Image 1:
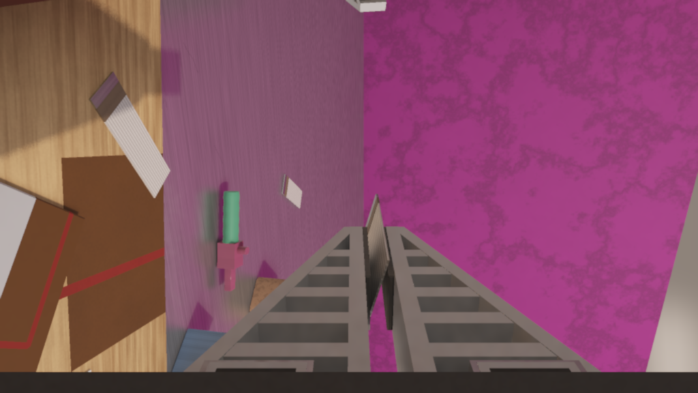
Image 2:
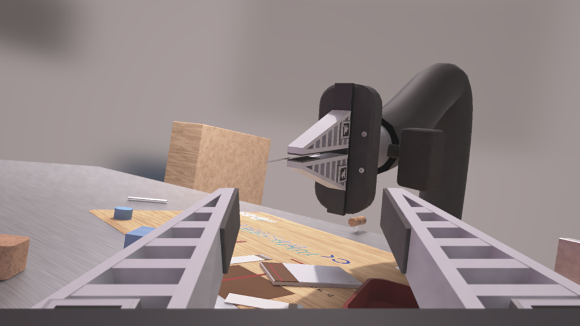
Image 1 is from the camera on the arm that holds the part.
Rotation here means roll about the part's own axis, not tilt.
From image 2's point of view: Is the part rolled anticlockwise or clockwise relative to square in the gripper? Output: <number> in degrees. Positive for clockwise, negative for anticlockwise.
-16
